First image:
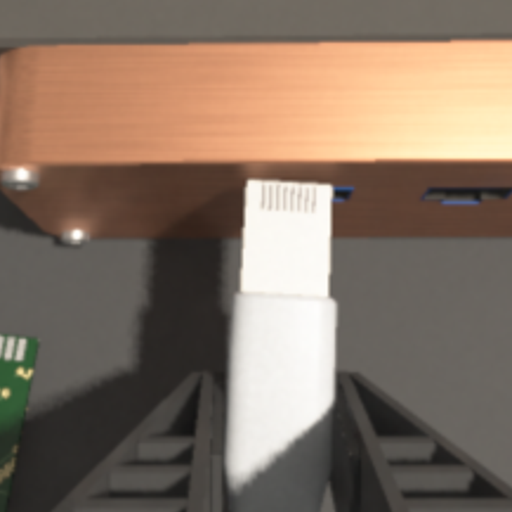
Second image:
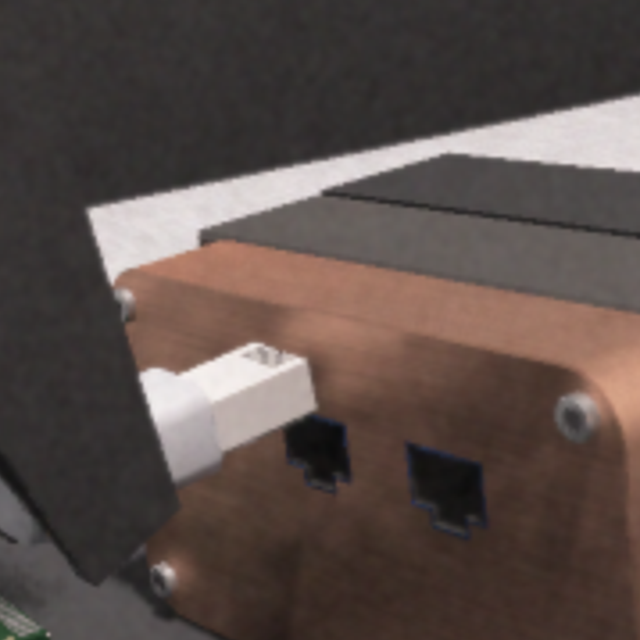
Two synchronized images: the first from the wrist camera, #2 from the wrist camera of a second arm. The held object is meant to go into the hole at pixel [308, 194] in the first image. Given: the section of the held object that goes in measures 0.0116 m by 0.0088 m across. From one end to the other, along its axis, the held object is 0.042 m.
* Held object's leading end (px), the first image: (288, 185)
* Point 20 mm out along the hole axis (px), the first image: (312, 333)
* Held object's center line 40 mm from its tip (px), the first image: (274, 498)
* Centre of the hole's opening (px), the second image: (316, 444)
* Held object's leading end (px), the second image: (286, 374)
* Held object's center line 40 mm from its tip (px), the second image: (14, 495)
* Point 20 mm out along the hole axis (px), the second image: (188, 492)
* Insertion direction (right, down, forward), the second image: [0.83, -0.27, 0.49]
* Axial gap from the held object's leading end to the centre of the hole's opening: 0.0008 m
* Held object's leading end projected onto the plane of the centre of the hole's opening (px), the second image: (291, 372)
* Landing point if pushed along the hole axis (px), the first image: (288, 179)

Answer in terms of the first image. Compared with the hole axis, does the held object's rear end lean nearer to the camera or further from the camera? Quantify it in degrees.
Further, 6 degrees

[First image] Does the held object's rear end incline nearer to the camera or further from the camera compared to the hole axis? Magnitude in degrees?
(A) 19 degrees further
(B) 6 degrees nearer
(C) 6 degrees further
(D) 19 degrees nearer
C

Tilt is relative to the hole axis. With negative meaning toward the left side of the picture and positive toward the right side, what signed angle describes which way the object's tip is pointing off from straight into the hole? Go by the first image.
+4°

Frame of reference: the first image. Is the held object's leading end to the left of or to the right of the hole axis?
Left

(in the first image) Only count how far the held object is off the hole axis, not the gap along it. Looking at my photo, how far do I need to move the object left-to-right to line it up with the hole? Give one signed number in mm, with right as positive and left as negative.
+2.9 mm

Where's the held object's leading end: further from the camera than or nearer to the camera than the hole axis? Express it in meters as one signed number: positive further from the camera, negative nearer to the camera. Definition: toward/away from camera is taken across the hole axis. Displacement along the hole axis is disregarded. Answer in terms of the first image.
-0.0092

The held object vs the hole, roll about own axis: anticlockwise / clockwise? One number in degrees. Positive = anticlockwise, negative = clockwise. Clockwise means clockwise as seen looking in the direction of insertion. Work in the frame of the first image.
-1

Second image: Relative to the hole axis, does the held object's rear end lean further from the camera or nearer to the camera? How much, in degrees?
Further, 6 degrees
